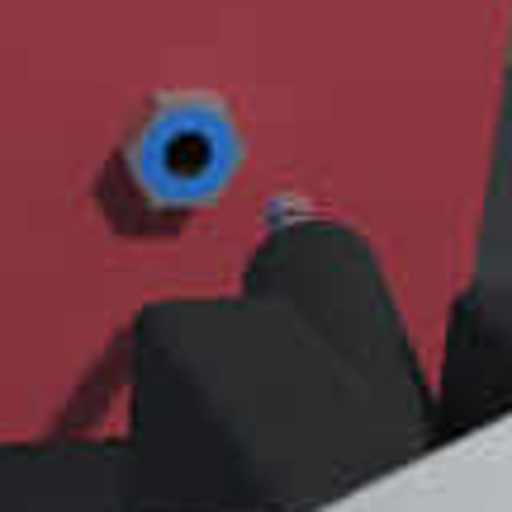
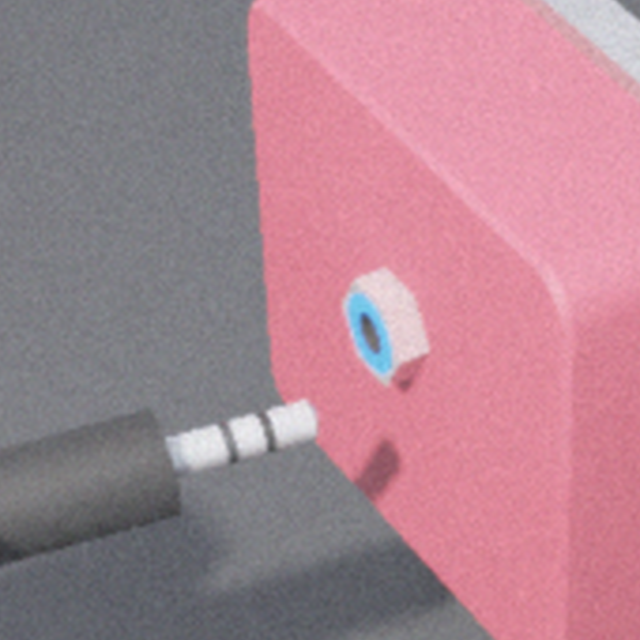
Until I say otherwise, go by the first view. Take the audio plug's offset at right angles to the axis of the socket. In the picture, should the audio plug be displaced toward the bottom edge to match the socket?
No
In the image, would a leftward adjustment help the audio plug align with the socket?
Yes
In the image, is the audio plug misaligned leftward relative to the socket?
No
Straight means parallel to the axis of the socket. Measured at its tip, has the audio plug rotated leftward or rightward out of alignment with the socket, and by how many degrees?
Rightward, 10°
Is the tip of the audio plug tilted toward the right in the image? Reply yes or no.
yes
